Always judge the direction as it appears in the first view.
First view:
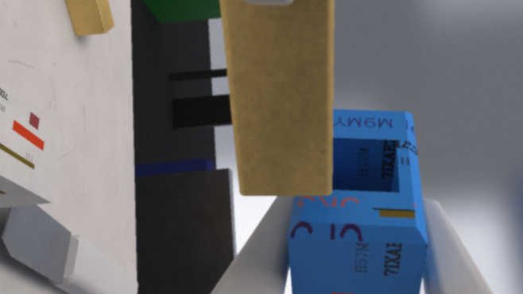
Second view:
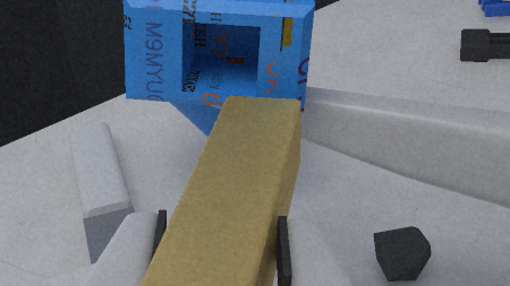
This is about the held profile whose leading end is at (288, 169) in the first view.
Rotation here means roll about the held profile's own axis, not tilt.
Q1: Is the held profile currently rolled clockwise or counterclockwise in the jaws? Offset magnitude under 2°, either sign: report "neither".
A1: Counterclockwise
